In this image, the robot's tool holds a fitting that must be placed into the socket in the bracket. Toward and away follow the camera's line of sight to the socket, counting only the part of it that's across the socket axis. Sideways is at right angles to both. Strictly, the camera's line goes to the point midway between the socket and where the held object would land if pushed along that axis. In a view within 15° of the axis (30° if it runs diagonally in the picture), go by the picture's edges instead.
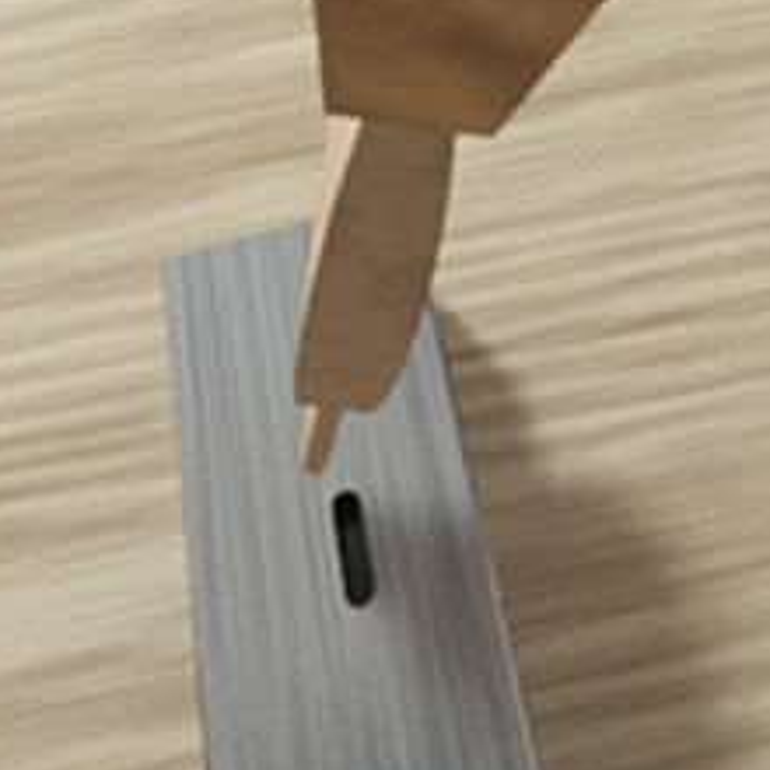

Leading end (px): (319, 422)
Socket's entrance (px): (352, 547)
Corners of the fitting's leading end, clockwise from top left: (313, 368), (339, 371), (326, 479), (298, 476)
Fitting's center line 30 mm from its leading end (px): (389, 149)
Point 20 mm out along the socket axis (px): (302, 431)
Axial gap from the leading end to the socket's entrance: 12.1 mm
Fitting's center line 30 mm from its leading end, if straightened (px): (223, 189)
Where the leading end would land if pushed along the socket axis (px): (347, 490)
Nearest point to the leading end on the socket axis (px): (323, 481)
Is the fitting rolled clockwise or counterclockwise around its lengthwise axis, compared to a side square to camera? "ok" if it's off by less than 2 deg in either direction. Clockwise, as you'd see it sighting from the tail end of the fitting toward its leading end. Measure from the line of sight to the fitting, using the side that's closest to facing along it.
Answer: Counterclockwise
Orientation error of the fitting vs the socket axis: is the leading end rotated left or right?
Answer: Left
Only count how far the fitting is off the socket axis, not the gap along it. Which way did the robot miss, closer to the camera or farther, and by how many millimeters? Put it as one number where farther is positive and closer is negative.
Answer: +3.8 mm
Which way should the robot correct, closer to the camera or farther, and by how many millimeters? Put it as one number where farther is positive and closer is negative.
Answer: -3.8 mm
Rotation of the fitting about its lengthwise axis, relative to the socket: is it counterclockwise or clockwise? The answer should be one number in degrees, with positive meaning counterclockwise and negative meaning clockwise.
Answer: -15.4
